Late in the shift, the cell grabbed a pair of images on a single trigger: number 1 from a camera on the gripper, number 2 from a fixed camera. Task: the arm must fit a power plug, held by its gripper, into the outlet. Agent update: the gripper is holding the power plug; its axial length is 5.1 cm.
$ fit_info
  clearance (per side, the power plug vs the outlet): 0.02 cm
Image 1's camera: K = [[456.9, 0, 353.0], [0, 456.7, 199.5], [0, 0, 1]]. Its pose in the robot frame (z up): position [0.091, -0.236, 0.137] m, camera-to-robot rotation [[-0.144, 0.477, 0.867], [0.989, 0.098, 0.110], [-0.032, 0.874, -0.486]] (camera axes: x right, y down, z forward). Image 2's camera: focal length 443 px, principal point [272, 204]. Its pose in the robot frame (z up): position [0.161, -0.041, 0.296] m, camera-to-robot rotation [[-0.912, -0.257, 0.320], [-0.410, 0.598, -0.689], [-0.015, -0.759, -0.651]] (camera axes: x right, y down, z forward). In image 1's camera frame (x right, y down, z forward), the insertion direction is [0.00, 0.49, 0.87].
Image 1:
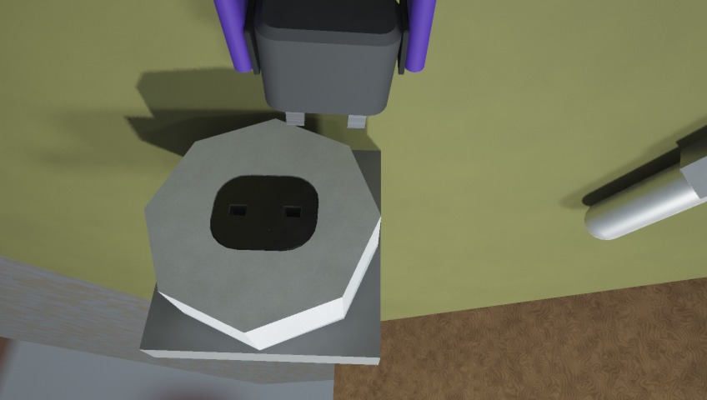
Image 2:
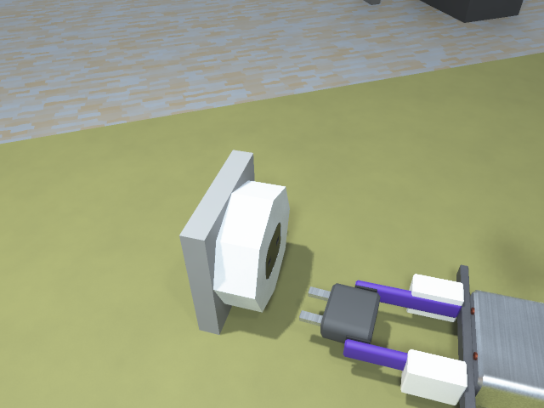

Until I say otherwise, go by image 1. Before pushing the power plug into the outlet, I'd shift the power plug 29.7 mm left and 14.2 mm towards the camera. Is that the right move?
No. Swing the power plug's back end 4° left and 3° away from the camera, pivoting on its tip. Then make that move, and guide it straight in.
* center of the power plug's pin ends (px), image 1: [325, 123]
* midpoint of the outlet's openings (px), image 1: [264, 210]
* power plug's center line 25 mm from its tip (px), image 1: [327, 76]
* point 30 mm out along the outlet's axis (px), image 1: [250, 170]
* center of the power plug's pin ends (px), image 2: [304, 303]
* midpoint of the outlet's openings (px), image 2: [273, 250]
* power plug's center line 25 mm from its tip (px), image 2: [338, 311]
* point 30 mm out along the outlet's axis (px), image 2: [312, 258]
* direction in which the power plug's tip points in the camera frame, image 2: [-0.94, -0.18, 0.30]
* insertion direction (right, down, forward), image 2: [-0.96, -0.17, 0.22]
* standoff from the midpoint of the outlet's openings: 30.1 mm
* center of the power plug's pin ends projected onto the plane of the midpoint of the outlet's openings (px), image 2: [265, 294]
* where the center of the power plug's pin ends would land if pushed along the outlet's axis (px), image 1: [329, 167]

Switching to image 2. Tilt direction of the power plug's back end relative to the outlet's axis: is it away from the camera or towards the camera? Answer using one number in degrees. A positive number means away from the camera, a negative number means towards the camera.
-4

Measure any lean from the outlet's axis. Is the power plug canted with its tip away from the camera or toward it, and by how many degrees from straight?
Tip away from the camera, 4°

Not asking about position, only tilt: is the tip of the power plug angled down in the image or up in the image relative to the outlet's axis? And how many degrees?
2° up

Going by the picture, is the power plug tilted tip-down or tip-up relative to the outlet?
tip-up
